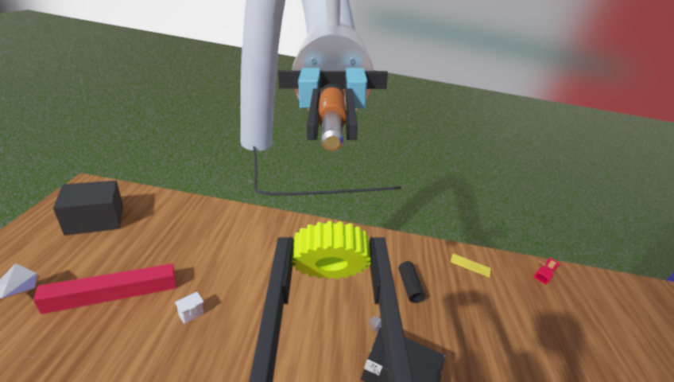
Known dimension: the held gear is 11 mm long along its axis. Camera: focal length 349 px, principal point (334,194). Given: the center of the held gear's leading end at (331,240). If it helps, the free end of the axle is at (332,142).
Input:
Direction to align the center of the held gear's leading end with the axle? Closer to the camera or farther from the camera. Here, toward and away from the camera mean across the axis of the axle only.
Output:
closer

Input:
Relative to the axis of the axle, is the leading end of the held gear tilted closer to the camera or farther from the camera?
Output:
closer

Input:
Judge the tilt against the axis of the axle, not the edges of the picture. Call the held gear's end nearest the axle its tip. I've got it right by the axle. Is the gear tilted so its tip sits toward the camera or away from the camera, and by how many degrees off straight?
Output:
Tip toward the camera, 21°
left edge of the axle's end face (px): (324,142)
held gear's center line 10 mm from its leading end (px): (331,262)
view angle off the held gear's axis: 62°
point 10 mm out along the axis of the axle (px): (332,150)
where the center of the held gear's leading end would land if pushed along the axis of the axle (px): (331,163)
